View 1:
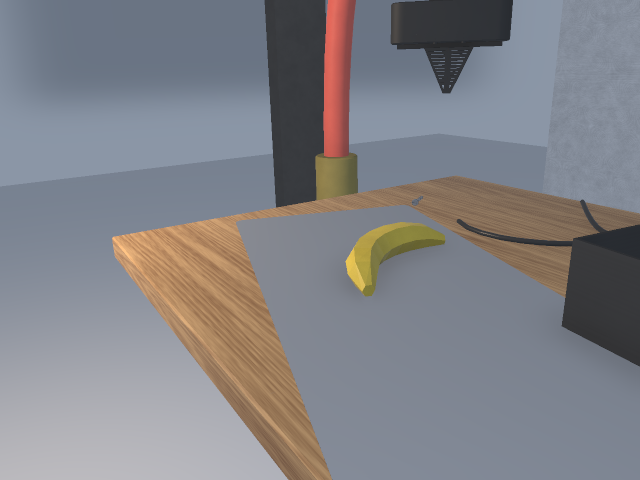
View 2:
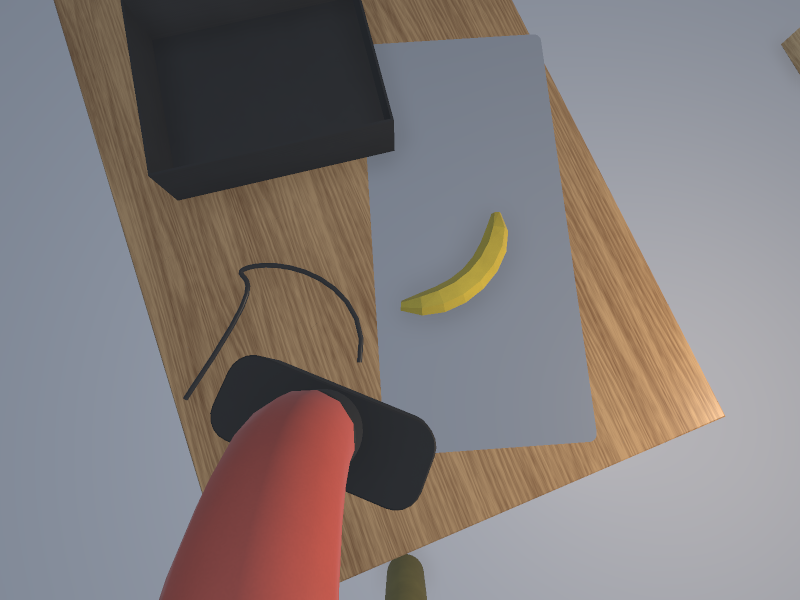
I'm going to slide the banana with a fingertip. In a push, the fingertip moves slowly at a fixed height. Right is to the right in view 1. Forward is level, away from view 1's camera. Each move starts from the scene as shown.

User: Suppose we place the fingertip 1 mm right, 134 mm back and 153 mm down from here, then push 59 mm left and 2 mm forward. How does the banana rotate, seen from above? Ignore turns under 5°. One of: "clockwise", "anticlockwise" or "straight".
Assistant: anticlockwise

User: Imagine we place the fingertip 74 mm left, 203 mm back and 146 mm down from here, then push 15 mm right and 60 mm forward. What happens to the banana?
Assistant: It slides, and turns counterclockwise by about 15° (seen from above).

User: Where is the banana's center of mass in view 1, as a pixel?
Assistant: (384, 248)

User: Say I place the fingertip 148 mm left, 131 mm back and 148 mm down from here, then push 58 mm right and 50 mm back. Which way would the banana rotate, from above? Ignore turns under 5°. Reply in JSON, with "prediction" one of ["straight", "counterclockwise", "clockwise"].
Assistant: {"prediction": "clockwise"}
